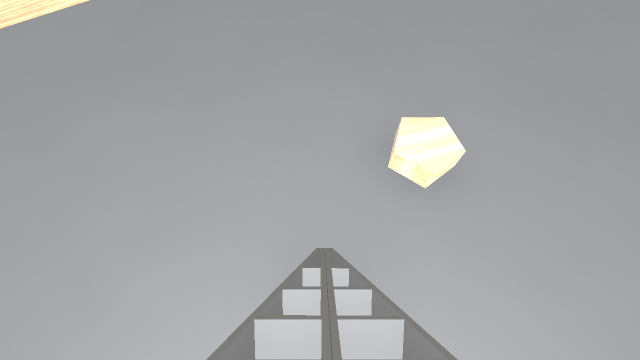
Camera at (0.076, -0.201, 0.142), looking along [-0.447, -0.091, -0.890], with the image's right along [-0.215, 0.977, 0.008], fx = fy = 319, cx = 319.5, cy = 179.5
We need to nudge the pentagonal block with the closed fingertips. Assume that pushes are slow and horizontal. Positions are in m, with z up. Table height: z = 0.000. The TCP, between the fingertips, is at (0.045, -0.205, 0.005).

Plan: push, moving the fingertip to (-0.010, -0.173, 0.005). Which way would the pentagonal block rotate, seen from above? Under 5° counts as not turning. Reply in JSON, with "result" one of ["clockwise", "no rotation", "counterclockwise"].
{"result": "no rotation"}

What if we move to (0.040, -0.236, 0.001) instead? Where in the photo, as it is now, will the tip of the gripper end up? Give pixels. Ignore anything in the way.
(258, 238)

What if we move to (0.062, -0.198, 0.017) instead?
(333, 304)
